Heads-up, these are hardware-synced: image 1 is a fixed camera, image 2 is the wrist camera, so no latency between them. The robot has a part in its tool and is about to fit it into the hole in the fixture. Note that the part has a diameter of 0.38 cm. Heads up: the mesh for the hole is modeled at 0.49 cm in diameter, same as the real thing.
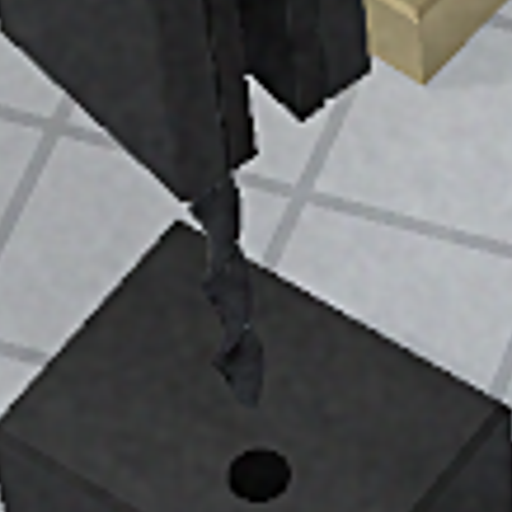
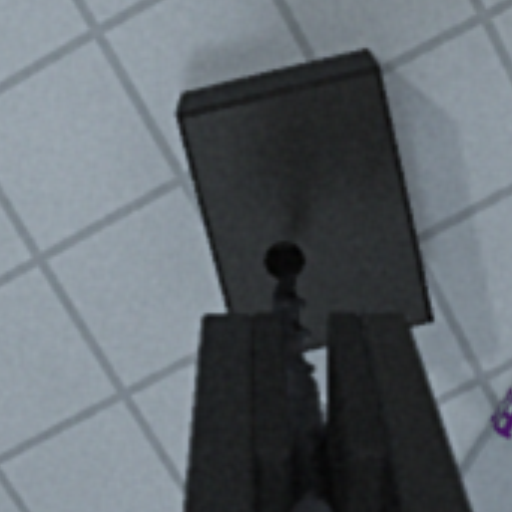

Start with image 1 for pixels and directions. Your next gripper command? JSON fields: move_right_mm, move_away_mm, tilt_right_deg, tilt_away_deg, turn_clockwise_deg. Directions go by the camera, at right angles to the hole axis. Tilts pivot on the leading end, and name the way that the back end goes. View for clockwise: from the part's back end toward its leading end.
{"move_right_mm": 0.2, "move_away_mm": -0.3, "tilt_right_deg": 0, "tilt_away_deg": 0, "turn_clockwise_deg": 0}
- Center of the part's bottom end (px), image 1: [243, 389]
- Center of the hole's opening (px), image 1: [259, 475]
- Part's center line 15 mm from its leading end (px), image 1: [225, 271]
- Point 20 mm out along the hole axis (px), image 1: [235, 326]
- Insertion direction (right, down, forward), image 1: [0.02, 0.51, 0.86]
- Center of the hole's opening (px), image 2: [284, 260]
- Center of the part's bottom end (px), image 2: [287, 287]
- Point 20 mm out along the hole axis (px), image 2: [289, 316]
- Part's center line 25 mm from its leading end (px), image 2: [296, 370]
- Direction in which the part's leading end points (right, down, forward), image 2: [0.00, -0.32, 0.95]
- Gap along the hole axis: 11.3 mm
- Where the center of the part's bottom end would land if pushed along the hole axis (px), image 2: [284, 257]
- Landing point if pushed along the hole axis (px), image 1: [256, 472]
